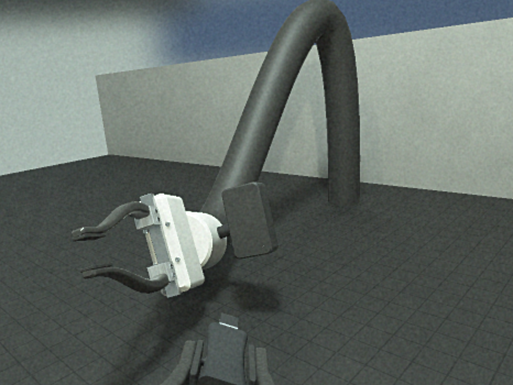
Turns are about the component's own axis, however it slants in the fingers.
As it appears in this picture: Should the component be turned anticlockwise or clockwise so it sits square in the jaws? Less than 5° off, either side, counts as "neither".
Anticlockwise

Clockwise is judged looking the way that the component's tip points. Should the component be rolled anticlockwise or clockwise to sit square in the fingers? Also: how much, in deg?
Anticlockwise, 12.4°

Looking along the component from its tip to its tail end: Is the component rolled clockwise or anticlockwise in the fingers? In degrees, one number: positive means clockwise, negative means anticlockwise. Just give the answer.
-12.4
